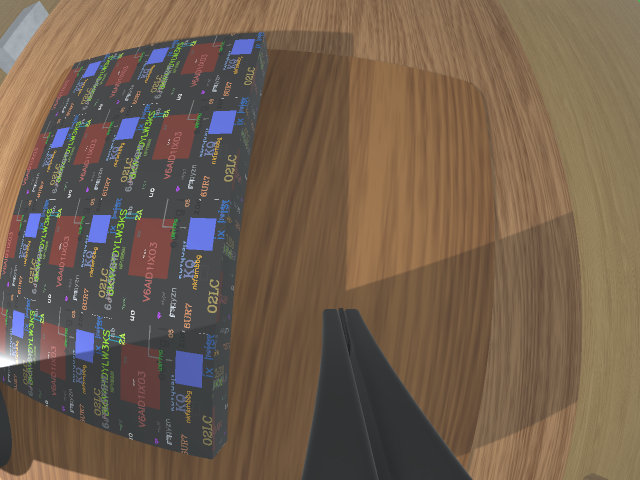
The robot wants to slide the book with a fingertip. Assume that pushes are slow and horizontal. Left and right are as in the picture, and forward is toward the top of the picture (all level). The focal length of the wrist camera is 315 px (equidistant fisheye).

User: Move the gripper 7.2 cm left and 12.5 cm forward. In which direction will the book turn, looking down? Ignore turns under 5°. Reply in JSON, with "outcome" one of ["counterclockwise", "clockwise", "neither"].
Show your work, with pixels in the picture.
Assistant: The push goes from (339, 328) to (205, 85).
In the picture, it goes mostly up.
The center of mass is at (108, 206). Projected to the push's height, it's at (112, 209).
The push's line passes right of the center of mass.
Pushing up, right of the center of mass, turns it counterclockwise.
Answer: {"outcome": "counterclockwise"}
